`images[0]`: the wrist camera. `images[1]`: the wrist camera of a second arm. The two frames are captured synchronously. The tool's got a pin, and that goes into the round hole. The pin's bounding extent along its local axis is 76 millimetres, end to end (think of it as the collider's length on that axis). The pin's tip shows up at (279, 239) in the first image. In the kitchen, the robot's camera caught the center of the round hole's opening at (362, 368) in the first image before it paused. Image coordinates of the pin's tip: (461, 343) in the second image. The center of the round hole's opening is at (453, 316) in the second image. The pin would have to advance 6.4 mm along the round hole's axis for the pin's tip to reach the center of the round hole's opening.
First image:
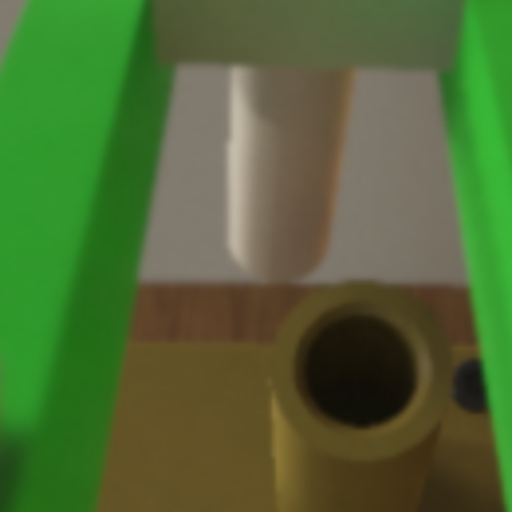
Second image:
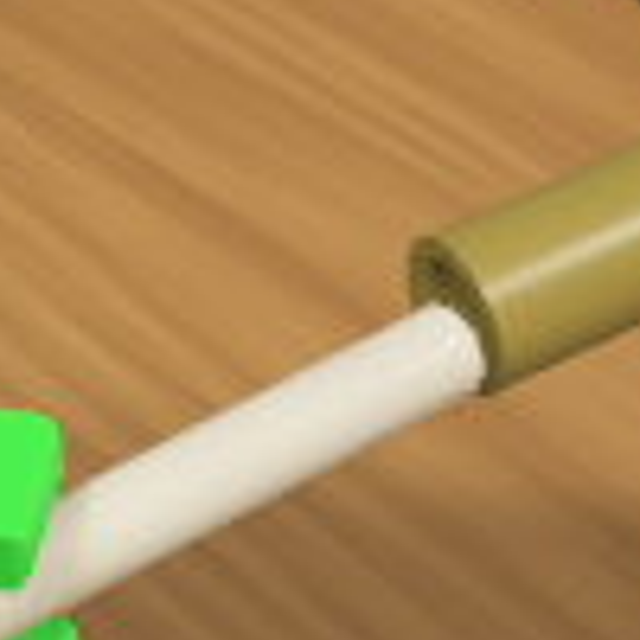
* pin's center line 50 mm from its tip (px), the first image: (298, 17)
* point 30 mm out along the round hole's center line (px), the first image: (372, 282)
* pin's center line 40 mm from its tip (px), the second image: (110, 528)
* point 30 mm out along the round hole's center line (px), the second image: (200, 432)
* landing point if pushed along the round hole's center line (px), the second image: (515, 318)
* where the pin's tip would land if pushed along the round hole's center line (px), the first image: (280, 258)
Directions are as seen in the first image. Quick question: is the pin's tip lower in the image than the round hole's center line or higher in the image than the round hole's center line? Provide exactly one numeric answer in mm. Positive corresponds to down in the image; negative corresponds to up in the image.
-10.7
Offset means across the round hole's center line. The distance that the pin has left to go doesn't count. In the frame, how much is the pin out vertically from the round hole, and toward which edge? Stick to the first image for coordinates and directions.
10.7 mm, toward the top edge
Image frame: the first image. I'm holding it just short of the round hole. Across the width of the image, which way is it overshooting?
To the left.
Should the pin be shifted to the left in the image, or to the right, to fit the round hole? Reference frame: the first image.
It should be shifted to the right.
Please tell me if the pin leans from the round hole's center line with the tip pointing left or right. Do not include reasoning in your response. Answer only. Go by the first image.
left
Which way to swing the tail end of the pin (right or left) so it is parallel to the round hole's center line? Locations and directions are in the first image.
left
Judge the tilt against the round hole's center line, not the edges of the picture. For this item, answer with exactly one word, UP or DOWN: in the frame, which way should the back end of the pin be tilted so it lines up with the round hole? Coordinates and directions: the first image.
DOWN
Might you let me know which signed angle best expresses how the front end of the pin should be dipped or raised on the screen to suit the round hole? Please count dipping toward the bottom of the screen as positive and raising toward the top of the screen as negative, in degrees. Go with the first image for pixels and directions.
-2°
